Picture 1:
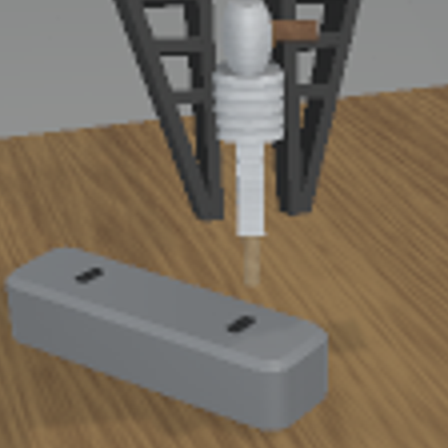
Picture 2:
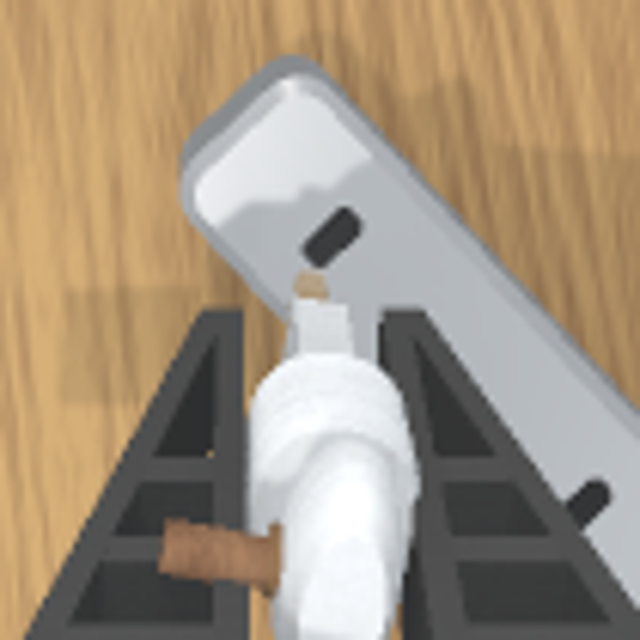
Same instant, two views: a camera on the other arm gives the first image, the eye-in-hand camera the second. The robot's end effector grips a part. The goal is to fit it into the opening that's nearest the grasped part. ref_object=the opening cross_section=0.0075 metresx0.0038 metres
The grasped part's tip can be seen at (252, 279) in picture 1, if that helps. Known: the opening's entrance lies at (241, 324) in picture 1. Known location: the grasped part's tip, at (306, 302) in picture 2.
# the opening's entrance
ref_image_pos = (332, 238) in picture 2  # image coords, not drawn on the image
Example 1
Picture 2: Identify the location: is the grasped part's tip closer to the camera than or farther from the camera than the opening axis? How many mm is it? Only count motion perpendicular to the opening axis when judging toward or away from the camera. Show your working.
Picture 2: tip at (306, 302), opening at (332, 238)
Picture 1: tip at (252, 279), opening at (241, 324)
Let g be the gap along the axis, d the offset away from picture 2's camera, and s the offset to the right in picture 2
s ≈ -4.6 mm
In picture 2 it looks 5.4 mm out along the axis: 0.28 g + 0.96 d + 0.04 s = 5.4
In picture 1 it looks 9.3 mm out along the axis: 0.88 g + 0.43 d - 0.21 s = 9.3
Solving: g = 7.7 mm, d = 3.6 mm
Final answer: farther, 3.6 mm
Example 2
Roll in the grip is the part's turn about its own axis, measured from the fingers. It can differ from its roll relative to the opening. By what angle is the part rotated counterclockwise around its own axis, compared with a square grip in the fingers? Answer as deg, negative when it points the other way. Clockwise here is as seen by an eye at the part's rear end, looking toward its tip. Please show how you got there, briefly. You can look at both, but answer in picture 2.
Across its tip, its midline runs from (290, 299) to (321, 304)
Square in the fingers, that would run from (290, 302) to (322, 302)
So it's rolled about 10° clockwise
Final answer: -10
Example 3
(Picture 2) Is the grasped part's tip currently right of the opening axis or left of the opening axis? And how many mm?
left, 4.6 mm
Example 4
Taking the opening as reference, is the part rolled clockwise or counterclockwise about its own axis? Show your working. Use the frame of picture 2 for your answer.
Across its tip, its midline runs from (290, 299) to (321, 304)
Matched to the opening, that would run from (295, 290) to (316, 313)
So it's rolled about 37° counterclockwise
Final answer: counterclockwise
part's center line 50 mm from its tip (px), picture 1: (247, 36)
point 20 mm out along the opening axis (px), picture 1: (238, 237)
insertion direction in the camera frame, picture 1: [-0.03, 0.85, 0.52]
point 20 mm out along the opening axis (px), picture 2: (350, 293)
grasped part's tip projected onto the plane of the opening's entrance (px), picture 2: (301, 280)
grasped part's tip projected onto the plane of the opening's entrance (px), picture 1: (253, 312)
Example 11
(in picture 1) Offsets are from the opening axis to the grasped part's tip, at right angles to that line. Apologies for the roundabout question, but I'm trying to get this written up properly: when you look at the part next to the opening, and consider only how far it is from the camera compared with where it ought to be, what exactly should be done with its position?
Move it closer to the camera
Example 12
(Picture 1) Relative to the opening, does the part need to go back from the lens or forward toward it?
Forward toward the lens, 5.2 mm.
